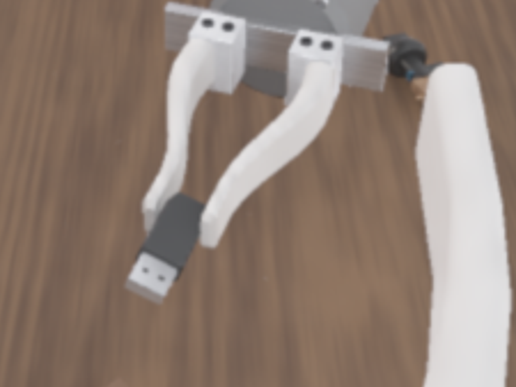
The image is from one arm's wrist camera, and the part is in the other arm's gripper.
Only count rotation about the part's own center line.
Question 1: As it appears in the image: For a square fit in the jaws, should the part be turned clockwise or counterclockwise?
counterclockwise
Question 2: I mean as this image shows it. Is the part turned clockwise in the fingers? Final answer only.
yes
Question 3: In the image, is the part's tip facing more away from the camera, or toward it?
toward
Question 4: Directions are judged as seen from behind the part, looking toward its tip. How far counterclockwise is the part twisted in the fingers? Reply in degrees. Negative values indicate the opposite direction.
19
